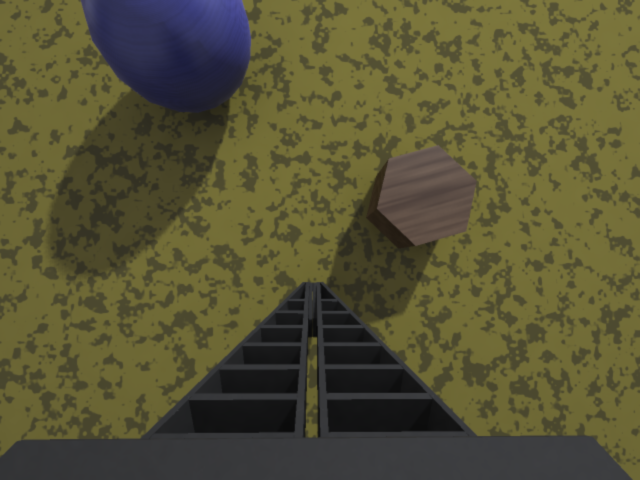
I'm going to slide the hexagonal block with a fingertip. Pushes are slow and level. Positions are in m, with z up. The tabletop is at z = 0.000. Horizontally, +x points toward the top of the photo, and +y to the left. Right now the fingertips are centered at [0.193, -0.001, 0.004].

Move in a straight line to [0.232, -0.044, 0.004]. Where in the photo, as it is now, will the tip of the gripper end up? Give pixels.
[392, 218]

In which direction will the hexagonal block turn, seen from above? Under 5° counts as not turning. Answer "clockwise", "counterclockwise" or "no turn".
no turn

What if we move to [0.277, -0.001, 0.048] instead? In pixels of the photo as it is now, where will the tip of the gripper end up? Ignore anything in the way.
[313, 90]
